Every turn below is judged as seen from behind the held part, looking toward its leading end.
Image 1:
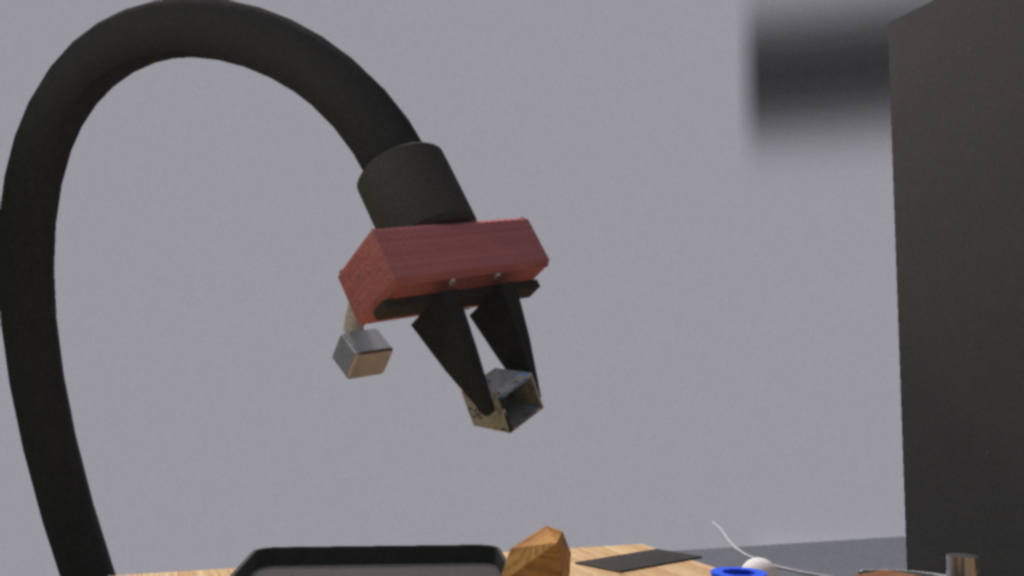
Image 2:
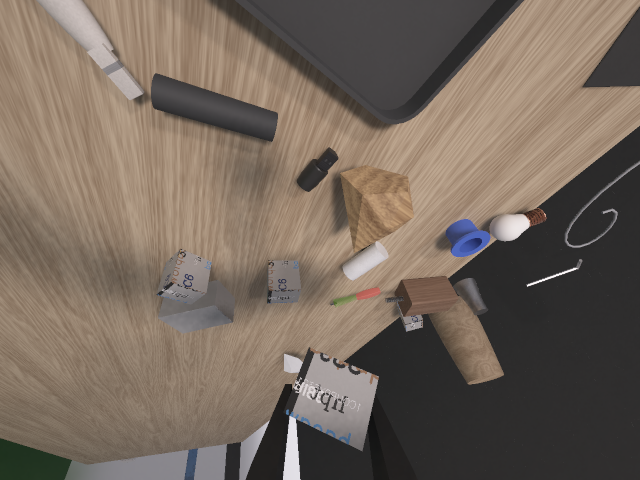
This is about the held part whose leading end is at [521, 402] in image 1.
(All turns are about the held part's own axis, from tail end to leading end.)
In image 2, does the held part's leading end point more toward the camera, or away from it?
Away
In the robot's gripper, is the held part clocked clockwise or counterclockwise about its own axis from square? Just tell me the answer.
Clockwise
